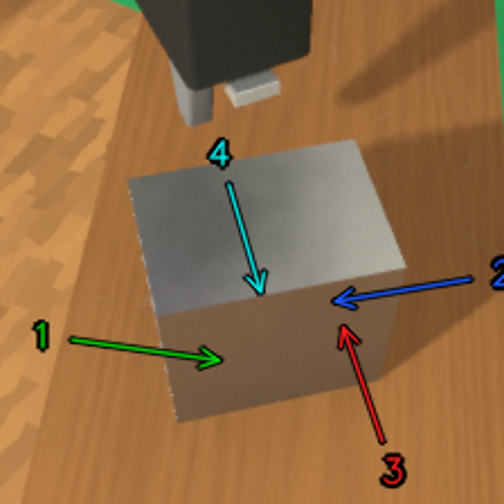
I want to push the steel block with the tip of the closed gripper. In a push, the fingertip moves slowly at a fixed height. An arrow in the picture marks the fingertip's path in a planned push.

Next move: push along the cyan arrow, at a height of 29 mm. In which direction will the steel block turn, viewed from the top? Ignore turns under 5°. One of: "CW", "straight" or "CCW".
straight
